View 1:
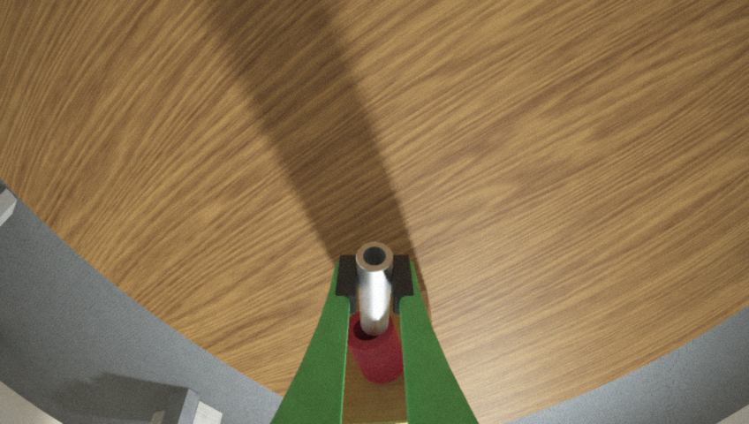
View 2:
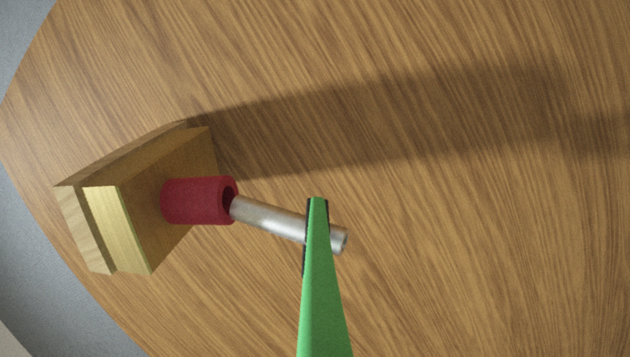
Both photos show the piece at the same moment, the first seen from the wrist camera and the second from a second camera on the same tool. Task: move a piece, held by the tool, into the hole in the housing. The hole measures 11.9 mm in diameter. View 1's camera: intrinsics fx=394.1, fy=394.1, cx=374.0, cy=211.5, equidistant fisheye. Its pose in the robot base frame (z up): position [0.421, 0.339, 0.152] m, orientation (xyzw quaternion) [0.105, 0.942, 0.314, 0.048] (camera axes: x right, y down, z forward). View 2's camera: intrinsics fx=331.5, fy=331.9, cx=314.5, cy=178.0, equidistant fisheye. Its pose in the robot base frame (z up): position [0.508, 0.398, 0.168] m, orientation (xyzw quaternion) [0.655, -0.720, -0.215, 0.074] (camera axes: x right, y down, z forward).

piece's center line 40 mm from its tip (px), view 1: (374, 266)
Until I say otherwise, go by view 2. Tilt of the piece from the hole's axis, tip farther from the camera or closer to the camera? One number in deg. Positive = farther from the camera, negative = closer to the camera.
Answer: +5
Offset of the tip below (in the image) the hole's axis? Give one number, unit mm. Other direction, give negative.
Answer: +2.8
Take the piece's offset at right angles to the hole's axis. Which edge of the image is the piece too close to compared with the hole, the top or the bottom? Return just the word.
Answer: bottom
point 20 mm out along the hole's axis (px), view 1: (354, 295)
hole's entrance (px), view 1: (368, 328)
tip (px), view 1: (374, 322)
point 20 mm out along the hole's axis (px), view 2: (275, 198)
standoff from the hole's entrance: 2.8 mm
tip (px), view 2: (236, 207)
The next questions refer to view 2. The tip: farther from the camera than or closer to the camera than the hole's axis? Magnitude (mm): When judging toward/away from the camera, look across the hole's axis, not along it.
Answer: farther, 1.6 mm
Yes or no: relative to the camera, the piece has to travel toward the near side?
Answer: Yes
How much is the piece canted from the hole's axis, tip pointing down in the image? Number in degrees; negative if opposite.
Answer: -17
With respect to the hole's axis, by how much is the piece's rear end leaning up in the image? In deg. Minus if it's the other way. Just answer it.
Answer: -17
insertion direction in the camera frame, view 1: [0.23, 0.78, 0.58]
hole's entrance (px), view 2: (228, 200)
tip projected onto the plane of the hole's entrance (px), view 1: (376, 327)
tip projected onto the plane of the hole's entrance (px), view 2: (230, 207)
